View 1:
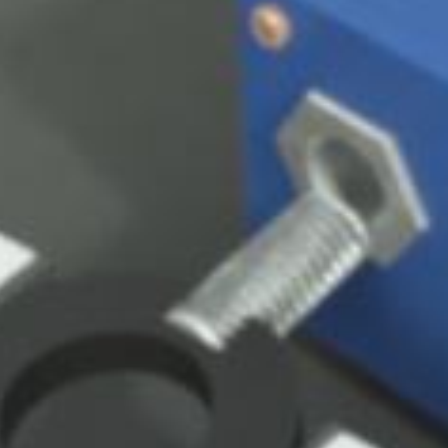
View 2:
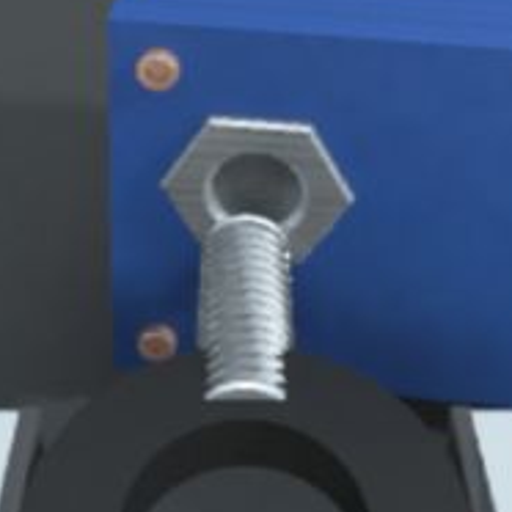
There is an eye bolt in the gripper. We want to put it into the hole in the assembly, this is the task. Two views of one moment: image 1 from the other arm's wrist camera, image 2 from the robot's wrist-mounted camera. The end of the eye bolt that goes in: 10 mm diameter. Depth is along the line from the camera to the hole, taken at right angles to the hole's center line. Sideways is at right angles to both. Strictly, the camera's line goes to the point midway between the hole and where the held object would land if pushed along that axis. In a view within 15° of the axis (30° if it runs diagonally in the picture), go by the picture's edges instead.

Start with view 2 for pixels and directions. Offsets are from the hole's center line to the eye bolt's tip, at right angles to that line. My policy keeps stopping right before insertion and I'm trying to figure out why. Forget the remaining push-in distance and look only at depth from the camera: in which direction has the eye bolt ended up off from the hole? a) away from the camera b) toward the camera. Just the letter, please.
a
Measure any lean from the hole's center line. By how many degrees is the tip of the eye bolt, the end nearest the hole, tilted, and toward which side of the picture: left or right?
5° to the left
